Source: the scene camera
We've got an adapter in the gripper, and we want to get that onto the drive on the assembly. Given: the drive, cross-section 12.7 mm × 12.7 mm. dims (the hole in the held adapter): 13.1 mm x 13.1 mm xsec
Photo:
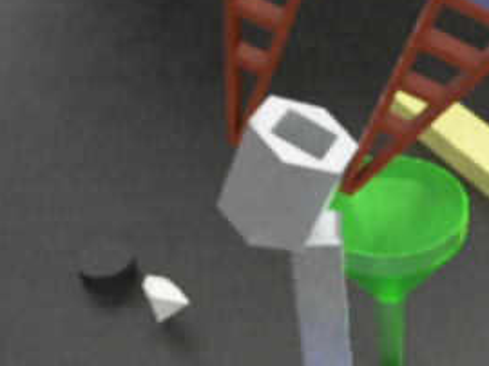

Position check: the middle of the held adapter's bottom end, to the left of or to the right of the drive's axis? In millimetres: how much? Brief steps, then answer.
Bottom at [269, 216], drive at [314, 224]
Gap along the axis ≈ 5.9 mm
Pushed straight on, it lands at [271, 234]
Its miss has a component of 43.6 px left
Scale that way ≈ 4.08 px/mm
Offset = 43.6 / 4.08 = 10.7 mm
So: 10.7 mm left

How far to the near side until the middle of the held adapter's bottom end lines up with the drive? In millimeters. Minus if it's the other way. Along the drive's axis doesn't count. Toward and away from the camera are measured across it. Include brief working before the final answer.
Bottom at [269, 216], drive at [314, 224]
Gap along the axis ≈ 5.9 mm
Pushed straight on, it lands at [271, 234]
Its miss has a component of 6.5 px to the near side
Scale that way ≈ 2.58 px/mm
Offset = 6.5 / 2.58 = 2.5 mm
So: -2.5

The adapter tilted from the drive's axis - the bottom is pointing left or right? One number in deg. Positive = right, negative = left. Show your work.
Bottom at [269, 216]
20 mm back along its center line: [296, 152]
If it were straight, that would be at [259, 146]
The difference has a component of 36.4 px right
At about 4.48 px/mm, that's 36.4 / 4.48 = 8.1 mm
Its top leans asin(8.1 / 20) = 24° that way, so its bottom points left
So: -24

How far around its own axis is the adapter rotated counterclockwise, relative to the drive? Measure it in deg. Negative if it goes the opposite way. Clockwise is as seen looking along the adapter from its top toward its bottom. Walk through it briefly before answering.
Across its bottom, its midline runs from [227, 192] to [310, 238]
Matched to the drive, that would run from [223, 202] to [313, 229]
So it's rolled about 20° clockwise
So: -20
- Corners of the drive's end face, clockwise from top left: [293, 211], [335, 209], [336, 236], [292, 238]
